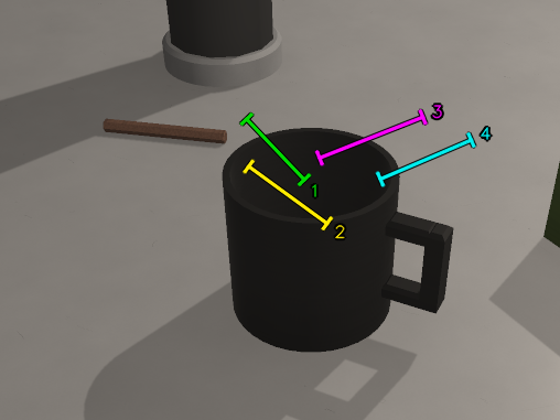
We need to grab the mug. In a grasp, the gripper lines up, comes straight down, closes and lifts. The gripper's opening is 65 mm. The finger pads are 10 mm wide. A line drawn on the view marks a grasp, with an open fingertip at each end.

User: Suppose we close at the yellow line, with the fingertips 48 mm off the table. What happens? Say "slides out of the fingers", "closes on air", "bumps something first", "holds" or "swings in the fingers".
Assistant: holds
